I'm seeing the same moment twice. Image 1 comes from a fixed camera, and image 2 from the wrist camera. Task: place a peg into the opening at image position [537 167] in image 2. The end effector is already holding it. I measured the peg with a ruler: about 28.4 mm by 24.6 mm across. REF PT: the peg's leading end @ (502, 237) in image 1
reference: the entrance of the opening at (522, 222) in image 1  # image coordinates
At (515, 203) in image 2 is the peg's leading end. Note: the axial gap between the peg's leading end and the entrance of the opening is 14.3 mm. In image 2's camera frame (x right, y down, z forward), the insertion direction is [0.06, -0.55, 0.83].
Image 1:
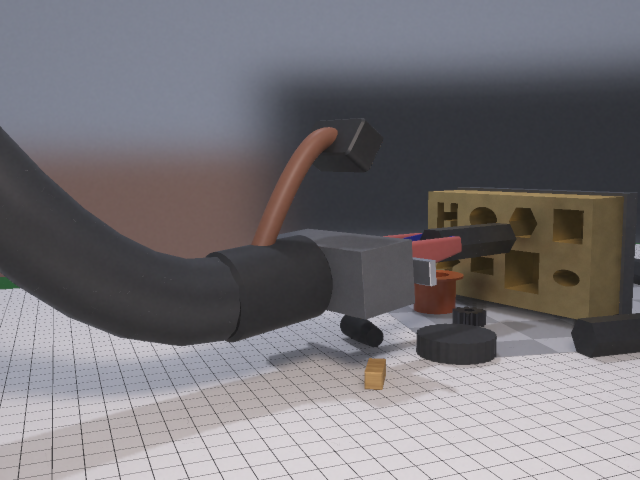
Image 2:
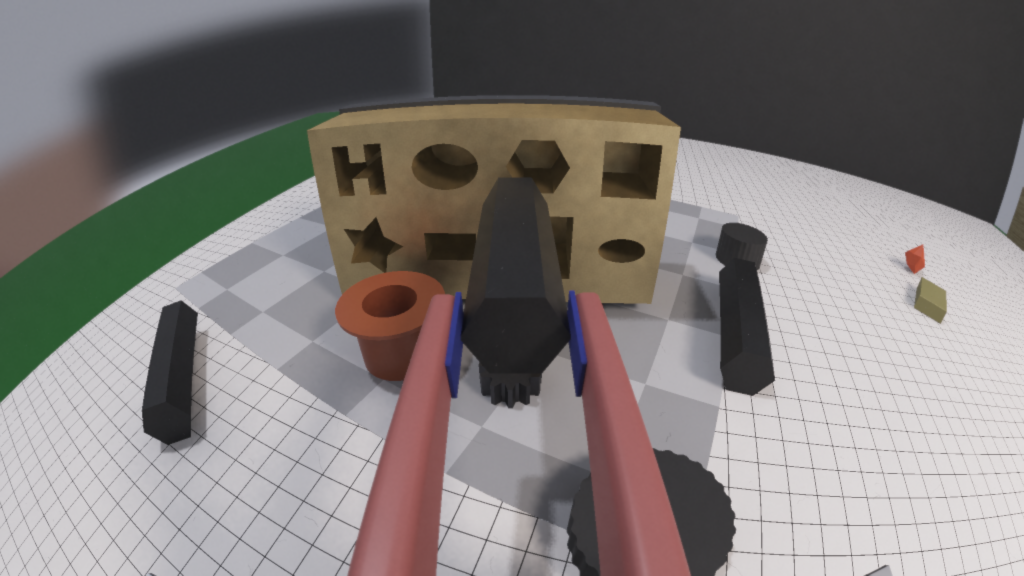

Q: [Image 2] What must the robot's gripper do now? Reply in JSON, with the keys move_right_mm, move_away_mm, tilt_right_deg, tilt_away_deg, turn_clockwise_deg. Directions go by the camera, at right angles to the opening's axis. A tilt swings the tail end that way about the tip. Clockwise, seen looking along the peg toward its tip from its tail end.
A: {"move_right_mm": 8.9, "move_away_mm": -13.5, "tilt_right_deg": -3, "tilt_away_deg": 1, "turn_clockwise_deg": 0}
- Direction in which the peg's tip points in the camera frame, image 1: [0.77, -0.07, 0.63]
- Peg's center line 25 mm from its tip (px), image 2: (515, 227)
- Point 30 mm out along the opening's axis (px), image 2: (537, 189)
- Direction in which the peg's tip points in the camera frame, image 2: [0.00, -0.54, 0.84]
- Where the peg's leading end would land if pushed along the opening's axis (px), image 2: (516, 192)
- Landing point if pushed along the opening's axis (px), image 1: (513, 236)
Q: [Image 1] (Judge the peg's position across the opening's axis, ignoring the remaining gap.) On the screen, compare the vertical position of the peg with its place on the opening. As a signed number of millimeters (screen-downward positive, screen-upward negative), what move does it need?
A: -11.0 mm
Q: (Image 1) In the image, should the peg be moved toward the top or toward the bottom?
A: Top
